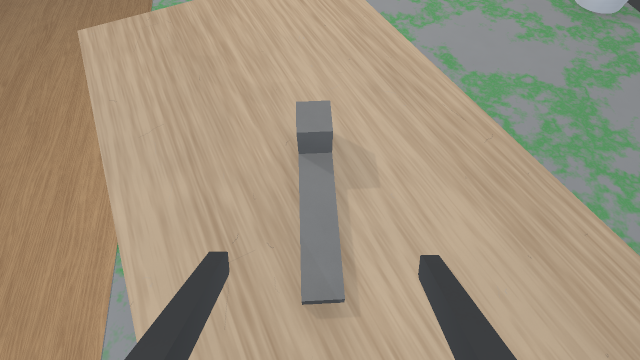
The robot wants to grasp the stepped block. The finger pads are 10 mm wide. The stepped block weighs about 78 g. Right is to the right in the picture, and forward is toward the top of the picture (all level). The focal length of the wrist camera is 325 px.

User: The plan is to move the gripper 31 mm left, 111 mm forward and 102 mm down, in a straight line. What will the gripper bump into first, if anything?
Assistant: Nothing

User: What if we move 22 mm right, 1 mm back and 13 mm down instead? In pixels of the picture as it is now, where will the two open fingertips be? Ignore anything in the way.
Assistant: [289, 273] and [466, 277]

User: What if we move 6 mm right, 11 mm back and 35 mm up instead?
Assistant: [214, 261] and [484, 265]

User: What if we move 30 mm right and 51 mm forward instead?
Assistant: [311, 153] and [467, 155]

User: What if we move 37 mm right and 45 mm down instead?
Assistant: [326, 290] and [472, 293]

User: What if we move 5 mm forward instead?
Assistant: [230, 248] and [417, 251]

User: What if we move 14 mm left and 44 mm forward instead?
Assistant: [211, 165] and [371, 167]

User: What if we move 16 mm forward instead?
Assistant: [234, 223] and [412, 225]

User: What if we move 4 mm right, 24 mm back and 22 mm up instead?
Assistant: [211, 322] and [470, 327]
